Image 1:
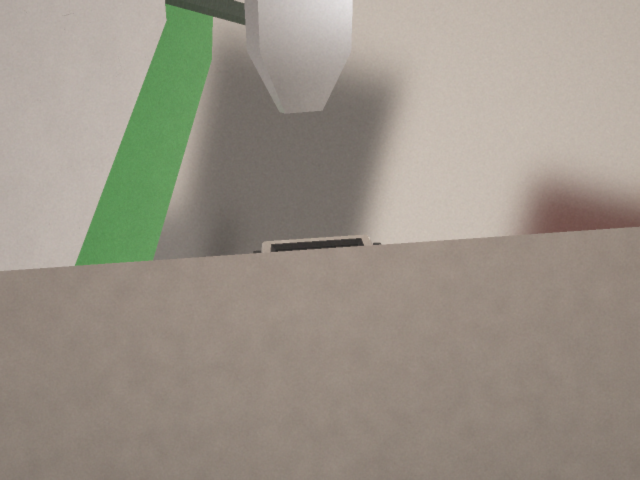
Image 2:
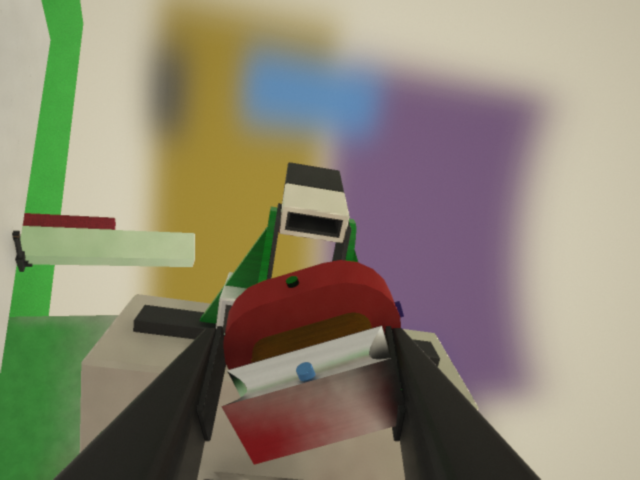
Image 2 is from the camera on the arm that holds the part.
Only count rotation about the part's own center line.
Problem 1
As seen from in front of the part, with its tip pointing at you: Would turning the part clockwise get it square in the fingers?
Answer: No
